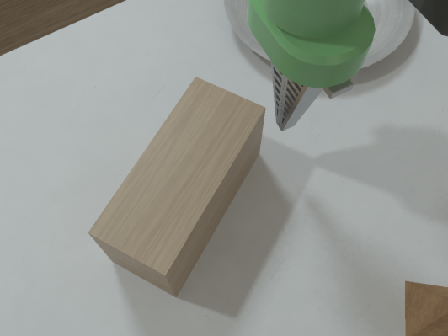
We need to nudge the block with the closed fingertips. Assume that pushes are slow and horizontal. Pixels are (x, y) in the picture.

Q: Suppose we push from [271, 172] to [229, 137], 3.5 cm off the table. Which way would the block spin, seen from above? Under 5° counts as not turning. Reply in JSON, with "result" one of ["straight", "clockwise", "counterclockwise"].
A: {"result": "counterclockwise"}
